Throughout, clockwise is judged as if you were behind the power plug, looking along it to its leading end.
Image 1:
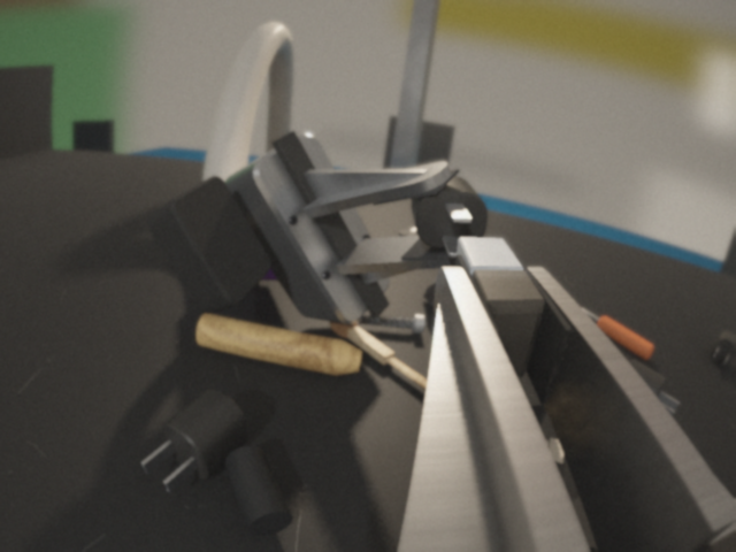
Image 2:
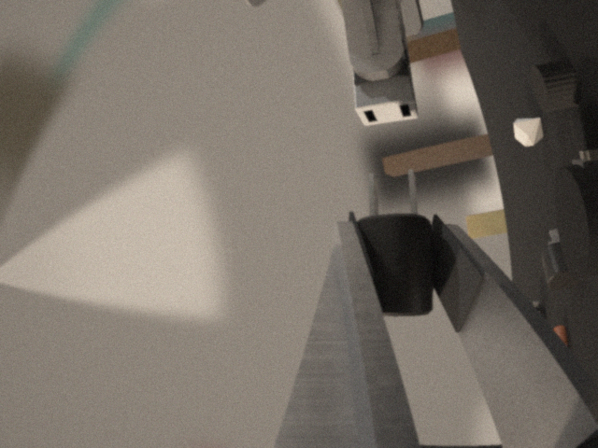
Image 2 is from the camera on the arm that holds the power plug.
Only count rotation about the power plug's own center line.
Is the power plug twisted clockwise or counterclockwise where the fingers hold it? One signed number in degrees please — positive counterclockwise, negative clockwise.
26.6

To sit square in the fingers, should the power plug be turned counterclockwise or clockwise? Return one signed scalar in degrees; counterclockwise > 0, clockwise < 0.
-26.6
